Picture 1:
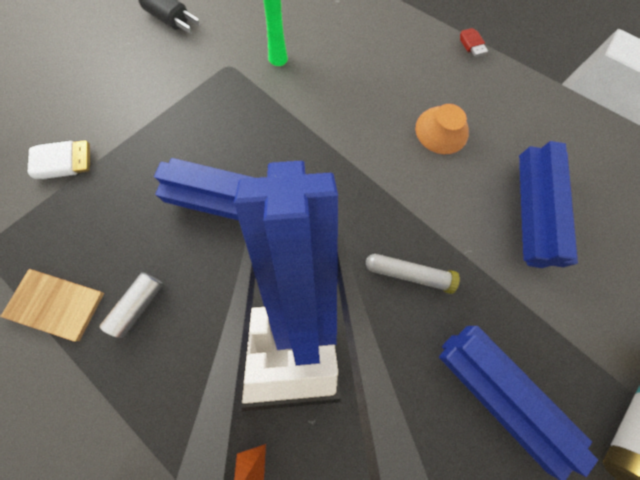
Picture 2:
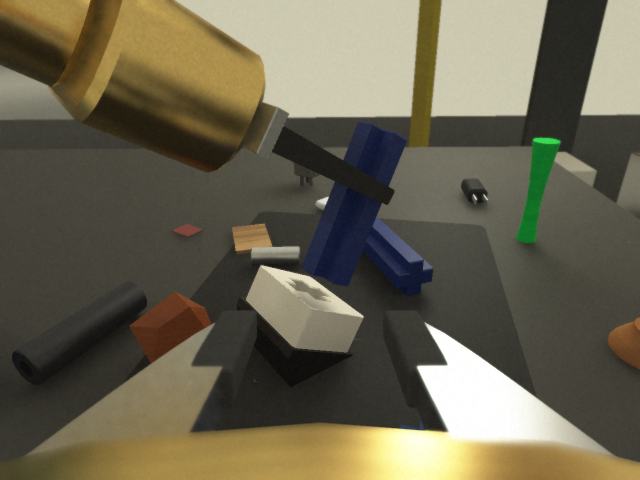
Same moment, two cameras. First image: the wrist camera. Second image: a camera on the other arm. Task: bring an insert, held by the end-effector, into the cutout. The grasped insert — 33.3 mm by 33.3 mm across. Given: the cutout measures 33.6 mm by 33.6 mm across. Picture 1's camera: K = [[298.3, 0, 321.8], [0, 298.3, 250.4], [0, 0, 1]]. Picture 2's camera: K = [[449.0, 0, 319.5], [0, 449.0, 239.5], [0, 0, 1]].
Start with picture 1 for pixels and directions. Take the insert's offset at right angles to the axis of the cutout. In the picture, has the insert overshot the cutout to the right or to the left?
It has overshot to the right.
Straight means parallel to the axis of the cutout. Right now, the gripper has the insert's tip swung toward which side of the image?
Right
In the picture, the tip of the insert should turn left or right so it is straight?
left
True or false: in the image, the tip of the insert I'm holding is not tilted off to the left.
True
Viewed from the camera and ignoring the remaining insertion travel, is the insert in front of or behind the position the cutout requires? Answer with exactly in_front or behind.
in_front
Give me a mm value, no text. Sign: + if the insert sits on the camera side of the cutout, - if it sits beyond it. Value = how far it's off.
11.0
